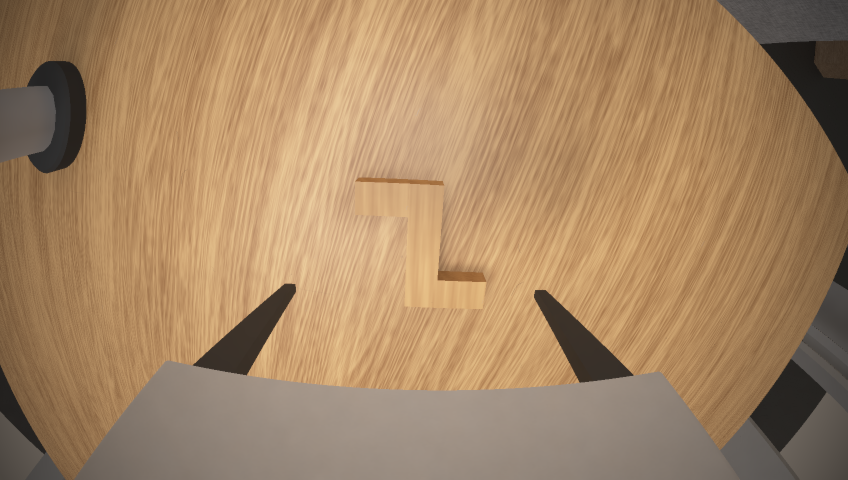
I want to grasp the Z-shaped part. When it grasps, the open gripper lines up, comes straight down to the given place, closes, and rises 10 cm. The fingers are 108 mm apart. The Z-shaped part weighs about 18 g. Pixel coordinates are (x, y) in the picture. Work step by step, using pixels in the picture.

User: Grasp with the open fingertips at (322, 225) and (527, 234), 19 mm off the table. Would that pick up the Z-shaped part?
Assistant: Way in: clear.
Between the pads: nothing. They close 5 mm short of it.
Answer: No
